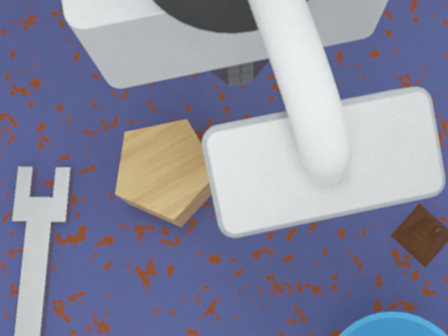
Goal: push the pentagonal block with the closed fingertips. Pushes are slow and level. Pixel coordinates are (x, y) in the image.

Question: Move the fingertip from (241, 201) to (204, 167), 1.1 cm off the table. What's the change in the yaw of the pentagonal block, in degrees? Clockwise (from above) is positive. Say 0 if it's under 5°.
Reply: -24
